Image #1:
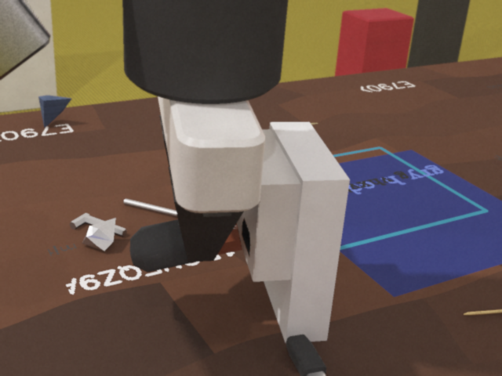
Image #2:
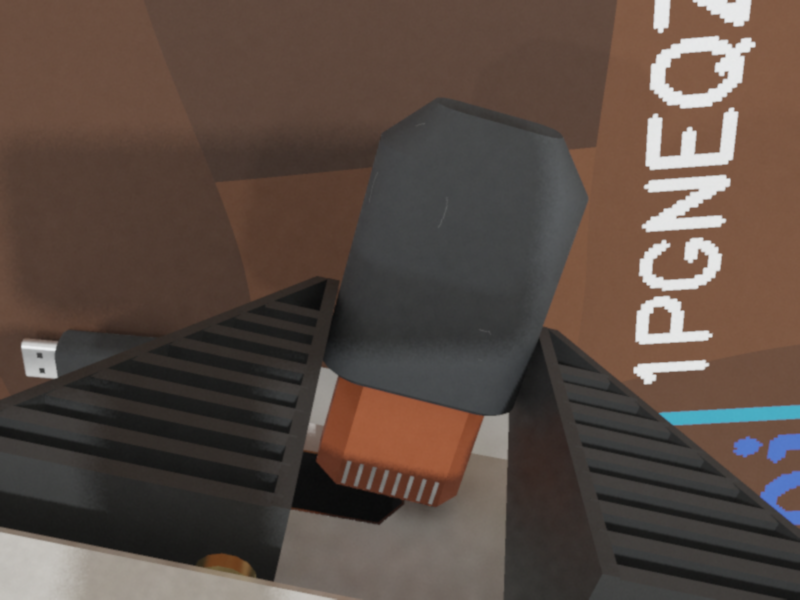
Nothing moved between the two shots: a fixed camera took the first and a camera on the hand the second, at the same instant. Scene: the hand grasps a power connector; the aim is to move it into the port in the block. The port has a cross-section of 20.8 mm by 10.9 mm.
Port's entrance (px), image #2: (329, 484)
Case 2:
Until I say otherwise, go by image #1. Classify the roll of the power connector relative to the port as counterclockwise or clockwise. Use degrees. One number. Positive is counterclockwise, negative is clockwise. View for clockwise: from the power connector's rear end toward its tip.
-2
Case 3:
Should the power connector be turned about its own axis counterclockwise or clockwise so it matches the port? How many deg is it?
Counterclockwise, 2°
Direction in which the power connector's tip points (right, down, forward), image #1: [0.98, -0.20, 0.04]
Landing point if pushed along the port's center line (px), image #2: (382, 488)
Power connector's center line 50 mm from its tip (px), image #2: (495, 131)
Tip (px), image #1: (237, 229)
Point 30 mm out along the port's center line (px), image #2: (373, 313)
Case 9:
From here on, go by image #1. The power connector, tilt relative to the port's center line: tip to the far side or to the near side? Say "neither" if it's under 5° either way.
Near side
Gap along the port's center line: 2.6 mm
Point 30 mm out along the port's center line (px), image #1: (182, 238)
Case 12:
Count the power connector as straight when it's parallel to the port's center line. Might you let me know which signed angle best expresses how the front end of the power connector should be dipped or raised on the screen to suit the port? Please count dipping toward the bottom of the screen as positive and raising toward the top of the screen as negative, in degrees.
+10°
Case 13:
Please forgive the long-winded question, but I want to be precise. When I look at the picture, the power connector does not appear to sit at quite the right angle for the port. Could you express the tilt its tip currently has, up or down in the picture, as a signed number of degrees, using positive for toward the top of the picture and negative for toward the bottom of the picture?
+10°
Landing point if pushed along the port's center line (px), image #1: (243, 229)
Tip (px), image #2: (386, 475)
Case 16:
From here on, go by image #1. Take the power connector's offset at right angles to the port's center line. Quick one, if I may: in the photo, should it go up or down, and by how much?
Down, 3.1 mm
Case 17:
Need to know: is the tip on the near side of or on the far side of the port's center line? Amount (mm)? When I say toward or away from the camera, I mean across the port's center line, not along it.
Far side, 7.0 mm
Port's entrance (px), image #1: (246, 235)
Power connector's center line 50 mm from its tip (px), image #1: (135, 251)
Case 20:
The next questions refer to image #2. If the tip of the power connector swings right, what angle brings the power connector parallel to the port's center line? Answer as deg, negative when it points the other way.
1
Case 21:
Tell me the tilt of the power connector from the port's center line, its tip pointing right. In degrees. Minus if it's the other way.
-1
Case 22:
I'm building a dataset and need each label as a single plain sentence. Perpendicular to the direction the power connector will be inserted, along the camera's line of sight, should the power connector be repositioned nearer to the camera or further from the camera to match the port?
It should be repositioned nearer to the camera.
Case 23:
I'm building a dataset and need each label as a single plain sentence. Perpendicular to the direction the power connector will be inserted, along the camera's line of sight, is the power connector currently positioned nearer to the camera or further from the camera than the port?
It is positioned further from the camera.
